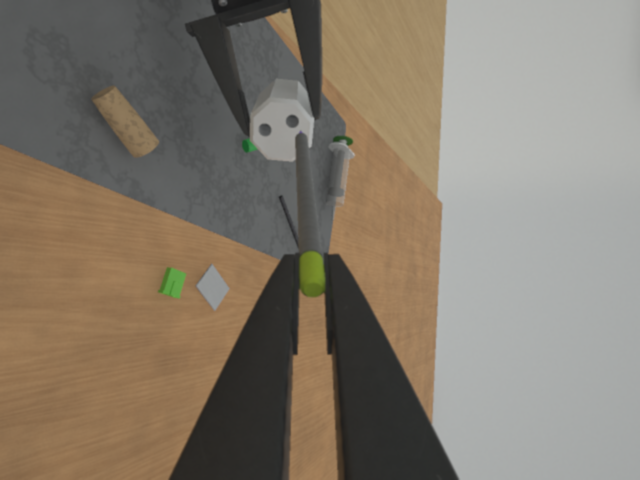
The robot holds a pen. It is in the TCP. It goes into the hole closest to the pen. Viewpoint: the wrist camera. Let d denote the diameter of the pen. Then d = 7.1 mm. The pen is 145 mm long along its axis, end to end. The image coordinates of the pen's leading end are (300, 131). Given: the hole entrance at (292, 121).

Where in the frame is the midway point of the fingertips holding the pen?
(311, 263)
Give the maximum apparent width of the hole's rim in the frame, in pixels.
14
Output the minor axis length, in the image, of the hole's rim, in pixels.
13
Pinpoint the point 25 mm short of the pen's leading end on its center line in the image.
(301, 145)
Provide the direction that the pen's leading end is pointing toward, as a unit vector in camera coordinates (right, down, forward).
[-0.06, -0.53, 0.85]
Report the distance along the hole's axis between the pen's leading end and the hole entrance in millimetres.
27 mm
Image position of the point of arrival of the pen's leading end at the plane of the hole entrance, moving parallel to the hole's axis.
(301, 118)
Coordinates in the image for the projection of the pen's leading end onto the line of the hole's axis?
(291, 133)
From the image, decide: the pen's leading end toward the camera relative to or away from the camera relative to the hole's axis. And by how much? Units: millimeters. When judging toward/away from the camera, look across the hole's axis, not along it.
2 mm toward
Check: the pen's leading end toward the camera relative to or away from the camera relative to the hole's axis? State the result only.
Toward
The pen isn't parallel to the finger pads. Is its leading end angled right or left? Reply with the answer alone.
Left
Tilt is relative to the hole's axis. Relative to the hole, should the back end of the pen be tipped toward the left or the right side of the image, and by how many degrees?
Toward the left side, 2 degrees
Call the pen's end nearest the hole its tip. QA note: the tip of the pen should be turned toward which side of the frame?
Right
